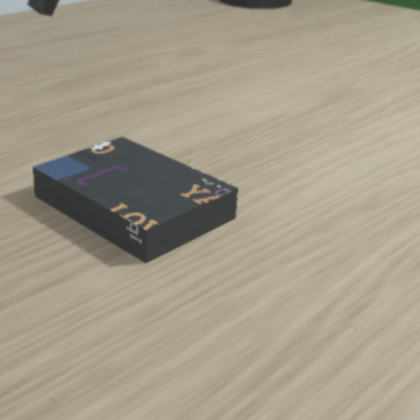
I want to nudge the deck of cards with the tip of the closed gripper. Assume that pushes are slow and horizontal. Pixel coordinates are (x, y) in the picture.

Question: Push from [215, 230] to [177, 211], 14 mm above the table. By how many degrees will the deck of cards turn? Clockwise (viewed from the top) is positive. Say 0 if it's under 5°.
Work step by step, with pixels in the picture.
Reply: In the picture, it goes mostly left.
The center of mass is at [132, 192]. Projected to the push's height, it's at [132, 184].
The push's line passes through the center of mass.
Pushing left, through the center of mass, slides it with almost no turn.
Answer: 0
